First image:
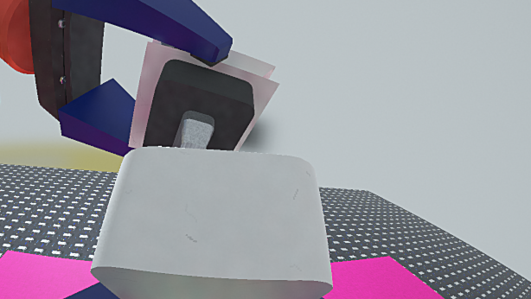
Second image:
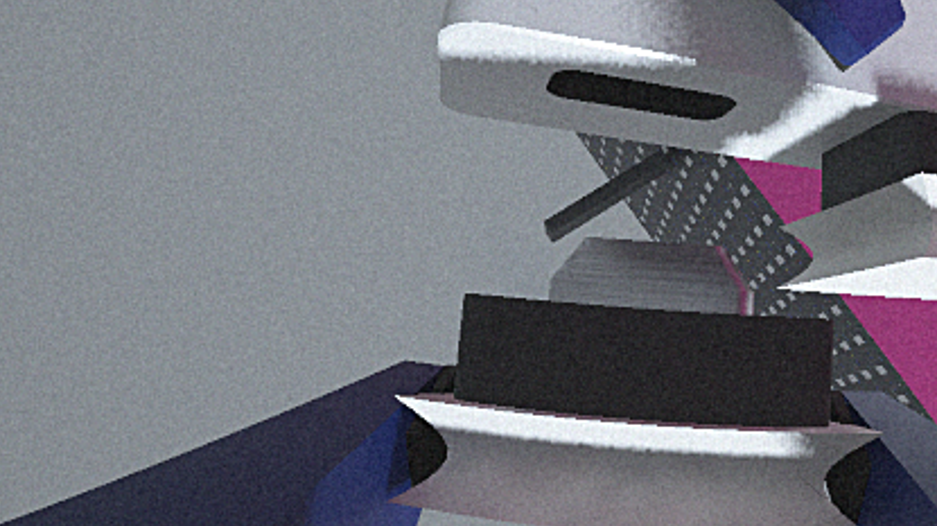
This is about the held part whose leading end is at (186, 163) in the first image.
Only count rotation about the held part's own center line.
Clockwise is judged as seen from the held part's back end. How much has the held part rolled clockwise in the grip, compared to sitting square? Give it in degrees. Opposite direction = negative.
-2
